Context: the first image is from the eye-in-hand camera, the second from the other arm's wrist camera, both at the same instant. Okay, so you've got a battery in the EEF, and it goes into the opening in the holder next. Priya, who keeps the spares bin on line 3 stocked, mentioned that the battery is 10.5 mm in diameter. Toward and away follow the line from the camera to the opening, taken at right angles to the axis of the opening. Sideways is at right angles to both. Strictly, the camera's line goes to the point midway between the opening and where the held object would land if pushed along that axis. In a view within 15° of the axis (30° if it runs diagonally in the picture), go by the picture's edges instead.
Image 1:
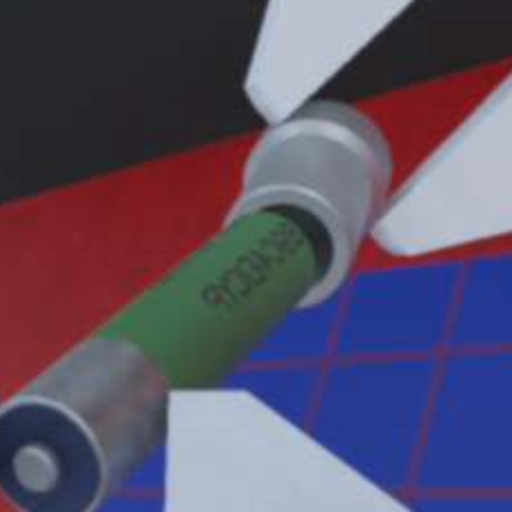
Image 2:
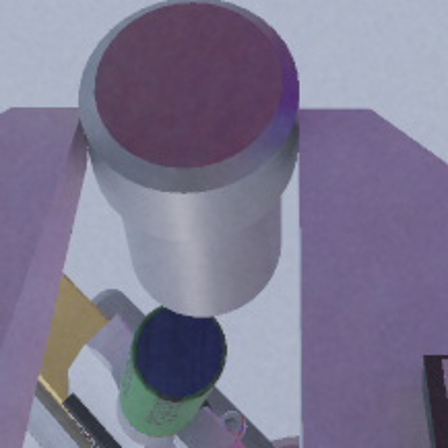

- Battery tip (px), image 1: [268, 259]
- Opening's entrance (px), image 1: [285, 249]
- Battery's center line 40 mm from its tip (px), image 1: [69, 439]
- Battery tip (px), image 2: [179, 350]
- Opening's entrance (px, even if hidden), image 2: [206, 243]
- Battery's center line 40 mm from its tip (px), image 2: [156, 401]
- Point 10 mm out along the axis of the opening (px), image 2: [210, 281]
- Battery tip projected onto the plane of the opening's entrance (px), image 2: [168, 288]
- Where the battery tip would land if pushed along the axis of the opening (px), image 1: [295, 202]
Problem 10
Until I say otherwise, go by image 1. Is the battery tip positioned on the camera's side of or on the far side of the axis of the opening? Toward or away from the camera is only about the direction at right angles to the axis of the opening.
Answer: Camera's side
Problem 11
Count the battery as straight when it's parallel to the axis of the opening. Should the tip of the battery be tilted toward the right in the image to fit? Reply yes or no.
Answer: no
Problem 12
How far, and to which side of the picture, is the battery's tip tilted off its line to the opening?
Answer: 11° to the right
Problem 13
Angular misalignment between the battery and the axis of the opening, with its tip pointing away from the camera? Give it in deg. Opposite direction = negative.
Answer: -5
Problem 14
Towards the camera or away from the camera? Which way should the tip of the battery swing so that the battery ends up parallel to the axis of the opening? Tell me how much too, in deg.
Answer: Away, 5°
